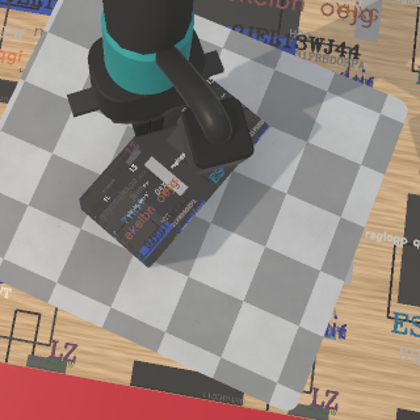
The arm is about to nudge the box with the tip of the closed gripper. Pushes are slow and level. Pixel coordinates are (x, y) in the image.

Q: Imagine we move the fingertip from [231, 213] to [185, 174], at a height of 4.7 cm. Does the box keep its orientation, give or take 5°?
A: Yes
